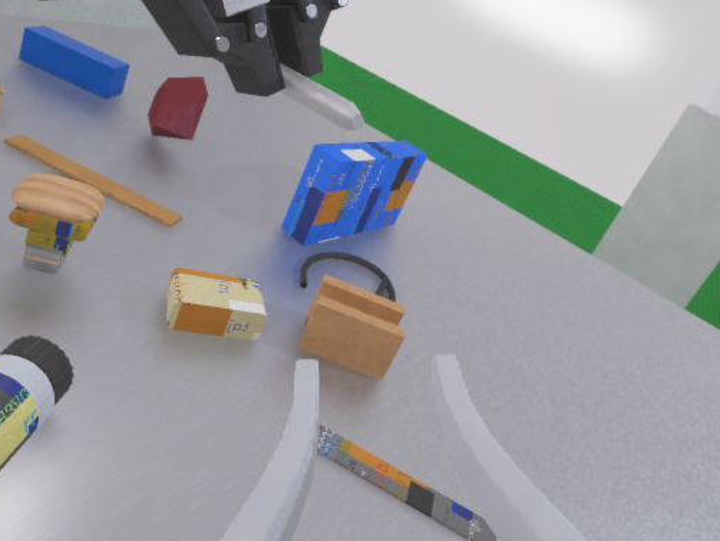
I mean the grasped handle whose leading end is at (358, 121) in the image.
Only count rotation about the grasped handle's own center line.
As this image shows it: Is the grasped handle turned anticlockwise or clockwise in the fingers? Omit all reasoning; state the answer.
Anticlockwise
